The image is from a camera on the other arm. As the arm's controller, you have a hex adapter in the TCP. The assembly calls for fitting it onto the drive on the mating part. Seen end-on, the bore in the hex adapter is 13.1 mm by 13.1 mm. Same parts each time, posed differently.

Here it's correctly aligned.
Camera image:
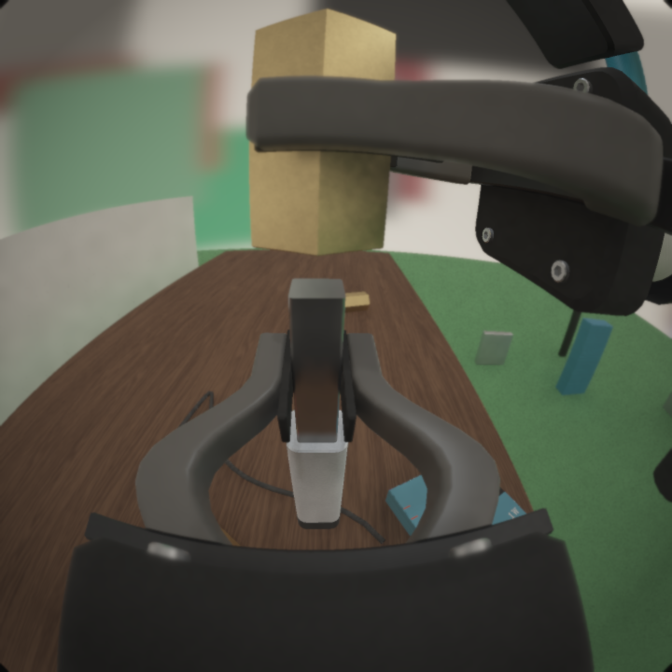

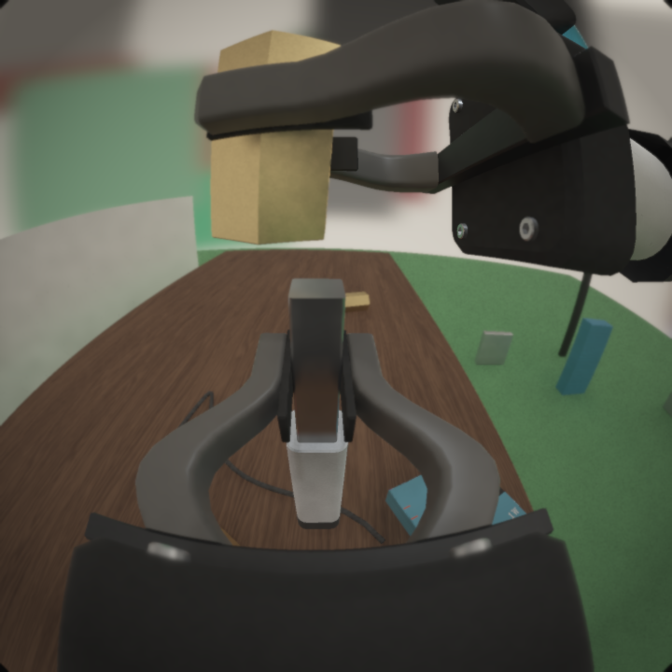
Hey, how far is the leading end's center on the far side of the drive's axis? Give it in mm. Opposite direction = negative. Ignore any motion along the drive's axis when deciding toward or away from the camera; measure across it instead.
9

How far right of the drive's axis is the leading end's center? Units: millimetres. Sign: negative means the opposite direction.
-11

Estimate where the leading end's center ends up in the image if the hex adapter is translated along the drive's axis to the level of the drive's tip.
(273, 276)

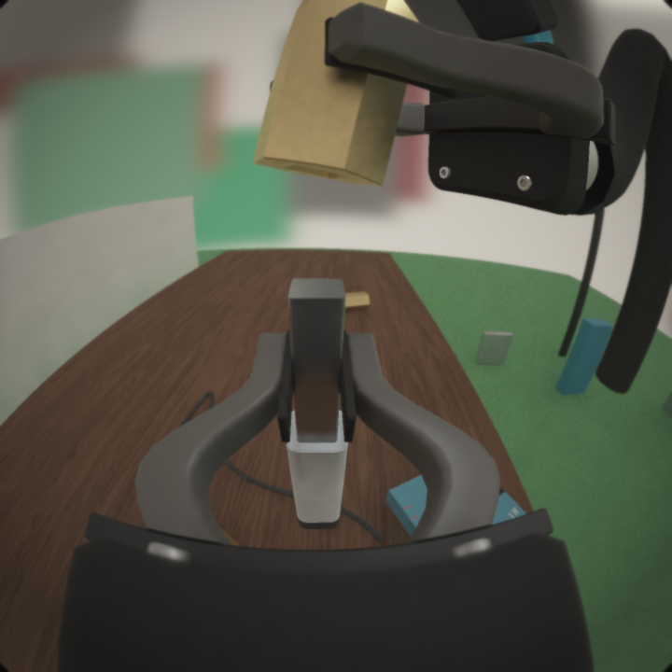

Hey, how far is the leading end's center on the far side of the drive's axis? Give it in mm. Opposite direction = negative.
4

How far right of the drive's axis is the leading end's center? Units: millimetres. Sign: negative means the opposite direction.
-1

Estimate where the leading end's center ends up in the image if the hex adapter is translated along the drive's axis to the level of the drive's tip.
(313, 281)

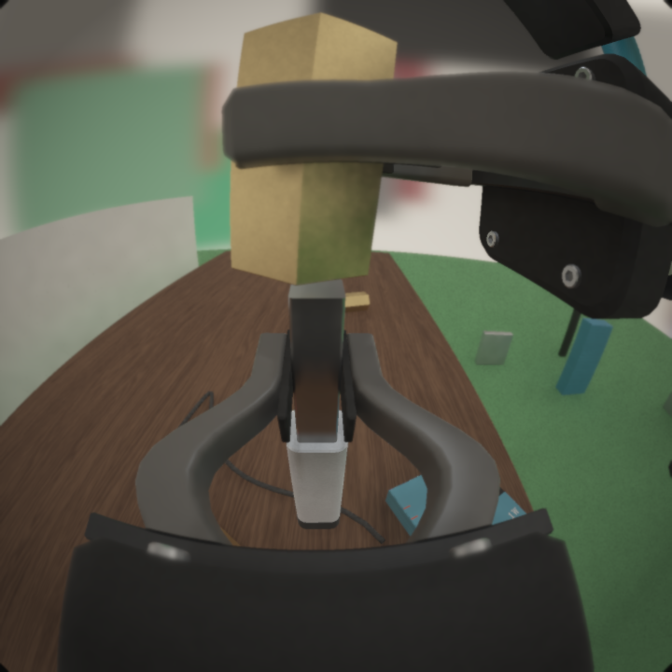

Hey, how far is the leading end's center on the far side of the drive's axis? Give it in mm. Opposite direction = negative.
-4

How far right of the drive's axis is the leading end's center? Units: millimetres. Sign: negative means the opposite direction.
-4

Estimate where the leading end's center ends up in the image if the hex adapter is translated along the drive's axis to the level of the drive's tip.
(301, 293)

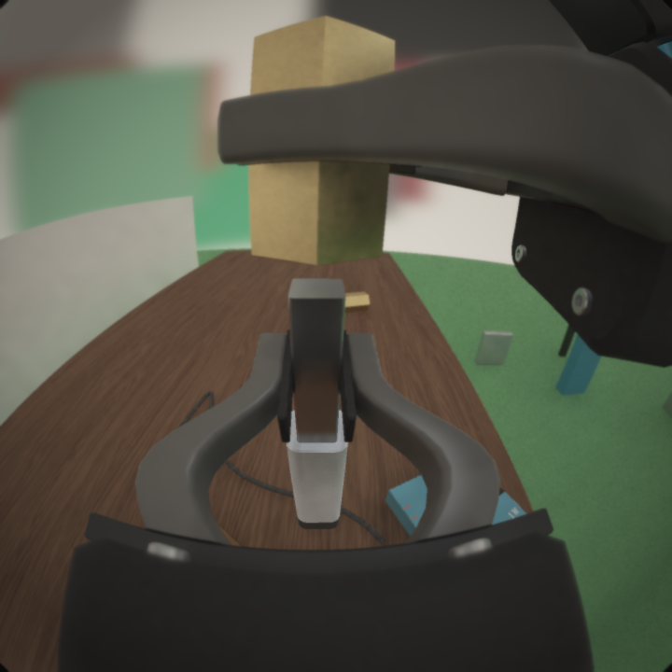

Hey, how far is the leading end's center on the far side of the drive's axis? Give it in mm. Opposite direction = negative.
0

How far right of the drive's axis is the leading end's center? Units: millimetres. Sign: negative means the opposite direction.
0

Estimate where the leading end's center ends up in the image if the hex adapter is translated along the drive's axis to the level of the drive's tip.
(316, 287)

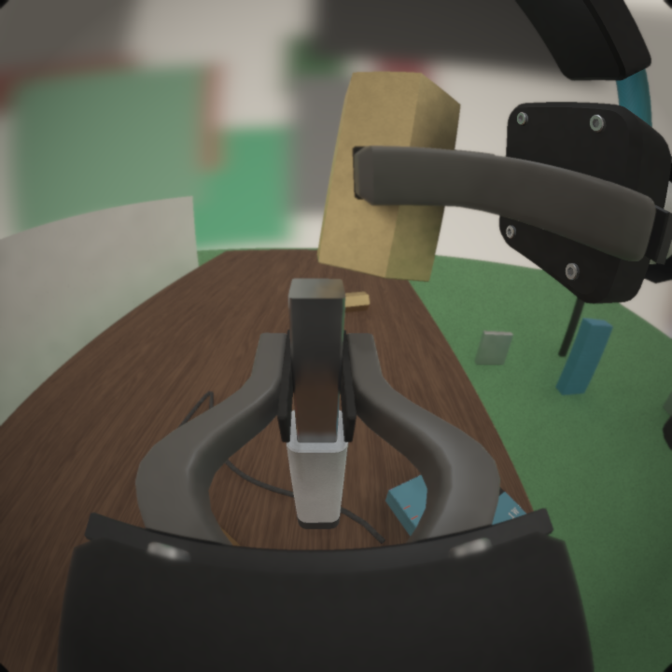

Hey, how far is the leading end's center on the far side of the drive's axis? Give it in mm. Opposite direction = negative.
6

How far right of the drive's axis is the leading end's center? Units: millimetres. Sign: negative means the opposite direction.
13

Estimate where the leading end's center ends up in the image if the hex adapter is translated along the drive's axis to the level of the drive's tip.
(368, 281)

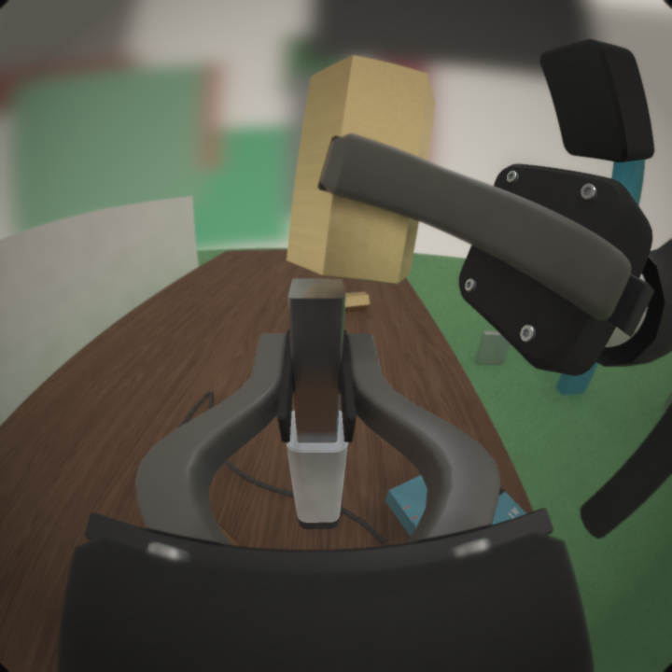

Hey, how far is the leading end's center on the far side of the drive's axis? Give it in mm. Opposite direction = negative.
3

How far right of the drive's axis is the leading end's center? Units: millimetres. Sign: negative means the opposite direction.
8

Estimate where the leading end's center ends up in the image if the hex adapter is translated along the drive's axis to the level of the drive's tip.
(349, 284)

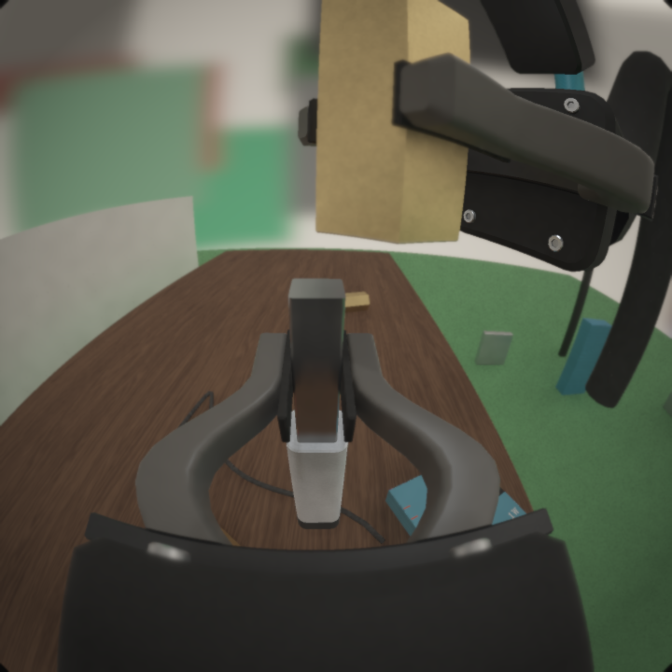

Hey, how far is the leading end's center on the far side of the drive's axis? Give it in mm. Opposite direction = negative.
-5

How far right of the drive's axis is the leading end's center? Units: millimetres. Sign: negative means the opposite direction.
14

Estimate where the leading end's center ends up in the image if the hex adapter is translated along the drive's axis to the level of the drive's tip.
(376, 298)
